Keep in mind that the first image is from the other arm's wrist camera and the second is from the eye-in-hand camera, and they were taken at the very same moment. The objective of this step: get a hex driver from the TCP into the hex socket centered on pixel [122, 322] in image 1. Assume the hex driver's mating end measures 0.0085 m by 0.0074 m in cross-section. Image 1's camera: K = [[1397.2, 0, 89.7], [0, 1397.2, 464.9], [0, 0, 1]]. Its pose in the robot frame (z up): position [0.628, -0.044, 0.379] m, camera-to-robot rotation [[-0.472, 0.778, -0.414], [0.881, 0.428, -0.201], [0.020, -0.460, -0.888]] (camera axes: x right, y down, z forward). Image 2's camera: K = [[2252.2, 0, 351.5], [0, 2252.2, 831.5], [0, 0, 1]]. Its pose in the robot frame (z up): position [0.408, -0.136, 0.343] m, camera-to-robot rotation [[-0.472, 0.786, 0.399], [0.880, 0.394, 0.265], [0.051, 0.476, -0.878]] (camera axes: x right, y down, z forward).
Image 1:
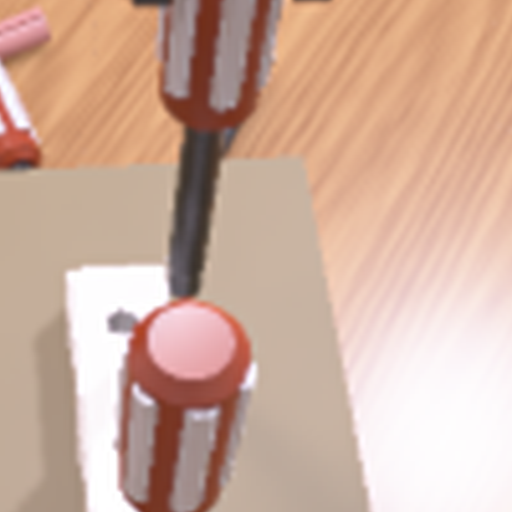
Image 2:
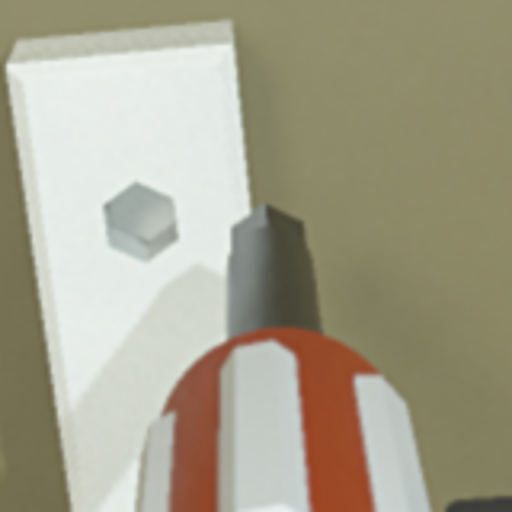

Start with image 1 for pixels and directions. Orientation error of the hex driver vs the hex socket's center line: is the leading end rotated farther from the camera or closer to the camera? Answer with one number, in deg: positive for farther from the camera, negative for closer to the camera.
0

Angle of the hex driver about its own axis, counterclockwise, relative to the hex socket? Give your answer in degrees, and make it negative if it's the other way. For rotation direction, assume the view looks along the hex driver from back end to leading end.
-1

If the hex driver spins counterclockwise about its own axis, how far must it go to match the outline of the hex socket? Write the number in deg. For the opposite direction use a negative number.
1

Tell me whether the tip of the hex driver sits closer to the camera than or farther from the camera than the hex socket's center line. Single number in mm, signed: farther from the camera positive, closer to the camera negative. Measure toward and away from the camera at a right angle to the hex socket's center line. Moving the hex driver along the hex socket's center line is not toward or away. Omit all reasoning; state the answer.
2.3

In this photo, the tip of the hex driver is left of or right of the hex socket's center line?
right

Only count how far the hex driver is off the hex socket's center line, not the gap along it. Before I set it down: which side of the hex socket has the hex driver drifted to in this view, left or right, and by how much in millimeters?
Right, 13.0 millimeters
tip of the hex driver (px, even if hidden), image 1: (183, 287)
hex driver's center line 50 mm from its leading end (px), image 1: (202, 140)
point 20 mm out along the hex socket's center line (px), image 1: (126, 273)
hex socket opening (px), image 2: (140, 222)
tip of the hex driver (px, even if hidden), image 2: (268, 244)
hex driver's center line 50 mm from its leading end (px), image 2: (278, 396)
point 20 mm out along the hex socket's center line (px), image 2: (134, 271)
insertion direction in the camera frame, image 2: [-0.05, -0.48, 0.88]
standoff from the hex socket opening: 13.5 mm
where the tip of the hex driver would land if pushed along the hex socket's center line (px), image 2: (266, 213)
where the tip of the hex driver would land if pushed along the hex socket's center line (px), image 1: (178, 320)

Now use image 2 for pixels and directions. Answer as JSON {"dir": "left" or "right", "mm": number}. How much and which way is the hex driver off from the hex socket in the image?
{"dir": "right", "mm": 13.2}
